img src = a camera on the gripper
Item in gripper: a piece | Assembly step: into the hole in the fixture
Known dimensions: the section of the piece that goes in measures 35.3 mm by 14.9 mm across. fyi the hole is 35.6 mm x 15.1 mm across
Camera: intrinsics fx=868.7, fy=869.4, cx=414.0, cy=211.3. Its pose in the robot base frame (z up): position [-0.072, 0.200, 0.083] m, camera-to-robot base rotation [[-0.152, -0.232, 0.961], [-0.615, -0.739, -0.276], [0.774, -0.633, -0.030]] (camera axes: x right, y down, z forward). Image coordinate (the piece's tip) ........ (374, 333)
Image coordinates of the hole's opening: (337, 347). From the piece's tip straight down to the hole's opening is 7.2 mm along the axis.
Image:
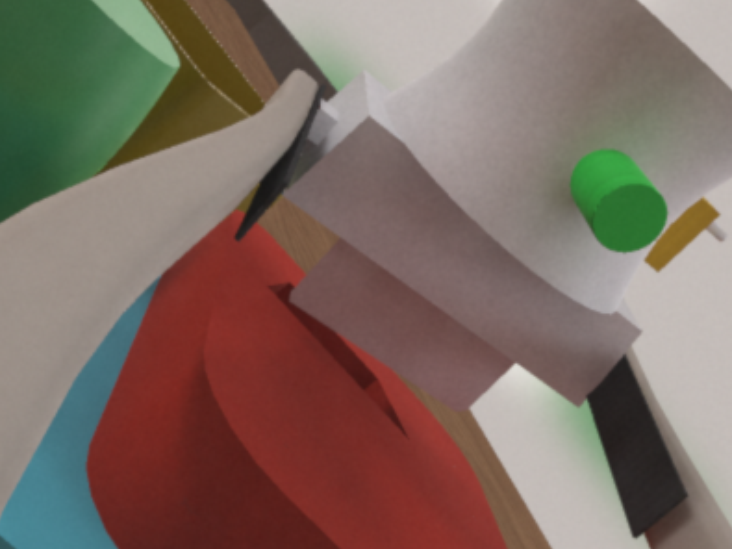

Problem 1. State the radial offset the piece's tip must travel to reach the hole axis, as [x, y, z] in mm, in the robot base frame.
[5.6, 0.0, 0.0]
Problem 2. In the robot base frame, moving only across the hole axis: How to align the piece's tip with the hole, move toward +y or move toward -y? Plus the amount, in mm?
0.0 mm
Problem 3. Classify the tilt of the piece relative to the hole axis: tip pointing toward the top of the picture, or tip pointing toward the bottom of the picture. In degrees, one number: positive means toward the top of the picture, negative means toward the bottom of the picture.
-6
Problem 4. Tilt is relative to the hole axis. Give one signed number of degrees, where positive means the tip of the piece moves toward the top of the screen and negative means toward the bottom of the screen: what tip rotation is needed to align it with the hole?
6
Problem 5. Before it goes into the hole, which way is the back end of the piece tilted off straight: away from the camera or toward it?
The back end is tilted 15° toward the camera.
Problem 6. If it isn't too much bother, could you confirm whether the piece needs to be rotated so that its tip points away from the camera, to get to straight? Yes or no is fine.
No
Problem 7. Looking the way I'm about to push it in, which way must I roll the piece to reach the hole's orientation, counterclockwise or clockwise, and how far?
Clockwise, 6°.
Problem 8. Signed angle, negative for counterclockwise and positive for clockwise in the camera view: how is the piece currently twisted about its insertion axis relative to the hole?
-6°
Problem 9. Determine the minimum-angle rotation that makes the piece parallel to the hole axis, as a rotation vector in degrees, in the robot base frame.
[11, 12, 0]
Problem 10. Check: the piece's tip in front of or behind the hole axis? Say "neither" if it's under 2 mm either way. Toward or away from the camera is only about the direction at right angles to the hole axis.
In front
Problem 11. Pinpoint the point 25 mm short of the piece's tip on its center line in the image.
(479, 225)
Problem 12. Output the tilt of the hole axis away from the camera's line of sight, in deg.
79 degrees
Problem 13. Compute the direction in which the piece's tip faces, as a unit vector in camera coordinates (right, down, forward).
[-0.66, 0.70, 0.28]
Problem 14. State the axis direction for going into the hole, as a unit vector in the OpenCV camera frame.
[-0.77, 0.63, 0.03]
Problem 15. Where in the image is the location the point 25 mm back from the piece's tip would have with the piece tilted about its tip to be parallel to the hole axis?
(494, 235)
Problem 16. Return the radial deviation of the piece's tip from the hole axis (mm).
5.6 mm
